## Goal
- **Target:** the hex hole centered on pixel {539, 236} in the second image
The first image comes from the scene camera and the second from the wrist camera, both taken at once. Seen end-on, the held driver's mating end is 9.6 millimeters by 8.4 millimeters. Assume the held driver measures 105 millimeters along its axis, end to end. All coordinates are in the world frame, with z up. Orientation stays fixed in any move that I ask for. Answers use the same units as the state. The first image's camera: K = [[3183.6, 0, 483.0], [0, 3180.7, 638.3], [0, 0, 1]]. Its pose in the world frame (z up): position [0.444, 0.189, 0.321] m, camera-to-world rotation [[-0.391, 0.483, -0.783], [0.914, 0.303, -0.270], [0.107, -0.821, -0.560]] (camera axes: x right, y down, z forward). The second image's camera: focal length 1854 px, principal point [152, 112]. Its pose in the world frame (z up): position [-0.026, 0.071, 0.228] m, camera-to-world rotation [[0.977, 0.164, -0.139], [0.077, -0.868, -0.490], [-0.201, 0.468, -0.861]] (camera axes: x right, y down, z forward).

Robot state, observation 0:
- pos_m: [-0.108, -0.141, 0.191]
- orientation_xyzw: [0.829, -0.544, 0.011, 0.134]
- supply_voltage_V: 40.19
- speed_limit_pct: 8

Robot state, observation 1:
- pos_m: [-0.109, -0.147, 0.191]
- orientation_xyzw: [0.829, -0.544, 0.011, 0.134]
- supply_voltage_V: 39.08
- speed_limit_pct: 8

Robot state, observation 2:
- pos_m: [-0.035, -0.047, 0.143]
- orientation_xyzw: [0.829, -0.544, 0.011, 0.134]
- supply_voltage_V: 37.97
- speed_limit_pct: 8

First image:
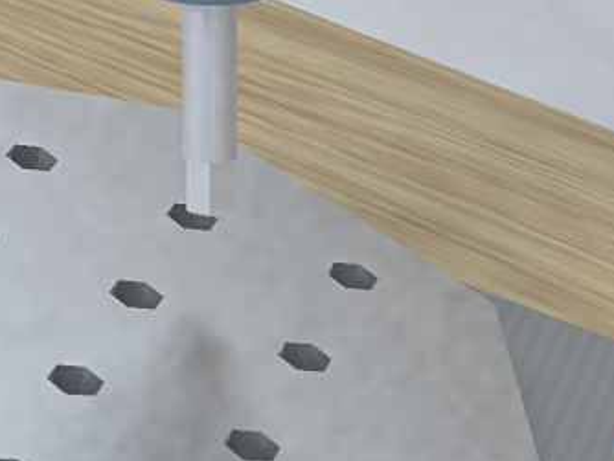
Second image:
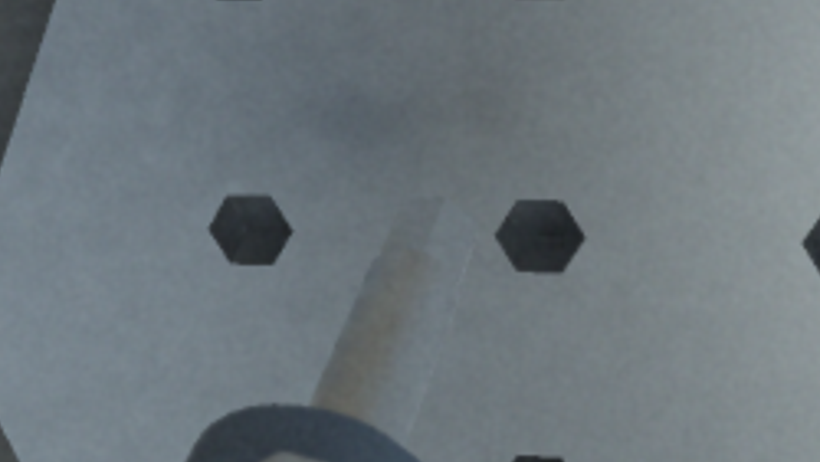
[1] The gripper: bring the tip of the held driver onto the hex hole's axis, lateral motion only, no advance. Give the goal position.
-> [-0.024, -0.052, 0.144]
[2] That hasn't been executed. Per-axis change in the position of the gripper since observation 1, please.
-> [0.074, 0.100, -0.048]
